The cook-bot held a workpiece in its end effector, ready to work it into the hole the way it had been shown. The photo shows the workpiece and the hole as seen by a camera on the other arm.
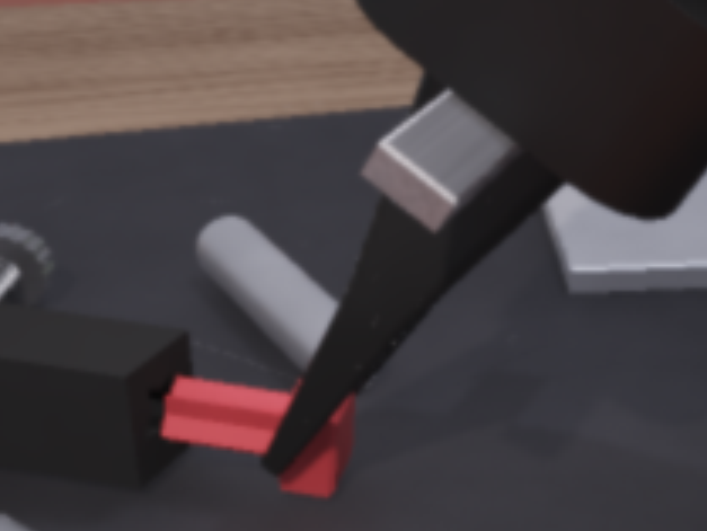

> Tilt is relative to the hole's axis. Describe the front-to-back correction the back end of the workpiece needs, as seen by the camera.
Leaning toward the camera
